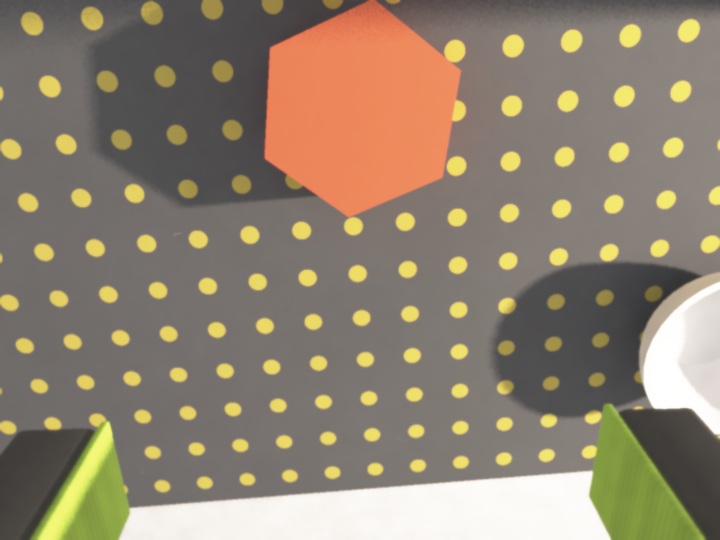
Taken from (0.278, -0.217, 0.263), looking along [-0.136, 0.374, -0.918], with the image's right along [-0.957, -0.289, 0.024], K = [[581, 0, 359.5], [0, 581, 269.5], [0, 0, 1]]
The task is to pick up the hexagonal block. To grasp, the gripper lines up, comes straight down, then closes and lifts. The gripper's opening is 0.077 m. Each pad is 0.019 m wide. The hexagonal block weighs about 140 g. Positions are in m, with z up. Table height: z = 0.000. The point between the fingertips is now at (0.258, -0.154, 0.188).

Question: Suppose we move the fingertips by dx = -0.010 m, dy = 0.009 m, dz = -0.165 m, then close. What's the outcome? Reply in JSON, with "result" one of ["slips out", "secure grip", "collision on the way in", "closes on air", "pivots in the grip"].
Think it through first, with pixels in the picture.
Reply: Open fingertips: (276, 215) and (454, 210)
Their height above the table: 0.023 m
Way in: clear.
The fingers overlap it by 0.012 m from their tips.
They meet a corner or a slope.
That's too steep for friction to hold.
Answer: {"result": "slips out"}

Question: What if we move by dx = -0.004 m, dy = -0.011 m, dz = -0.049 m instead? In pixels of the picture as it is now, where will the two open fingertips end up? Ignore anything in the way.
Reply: (217, 285) and (546, 274)

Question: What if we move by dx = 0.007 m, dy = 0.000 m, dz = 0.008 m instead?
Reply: (55, 497) and (573, 478)

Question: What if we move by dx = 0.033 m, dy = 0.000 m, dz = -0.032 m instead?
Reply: (14, 322) and (390, 310)
